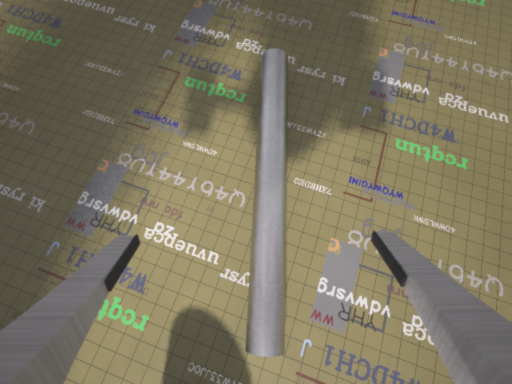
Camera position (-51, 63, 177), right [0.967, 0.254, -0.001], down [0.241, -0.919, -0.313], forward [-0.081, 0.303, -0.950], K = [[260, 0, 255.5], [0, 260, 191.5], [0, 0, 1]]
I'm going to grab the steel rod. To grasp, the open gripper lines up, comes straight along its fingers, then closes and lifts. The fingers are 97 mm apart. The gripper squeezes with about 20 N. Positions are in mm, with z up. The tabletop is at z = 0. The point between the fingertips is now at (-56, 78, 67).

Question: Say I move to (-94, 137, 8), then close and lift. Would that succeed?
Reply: Yes.
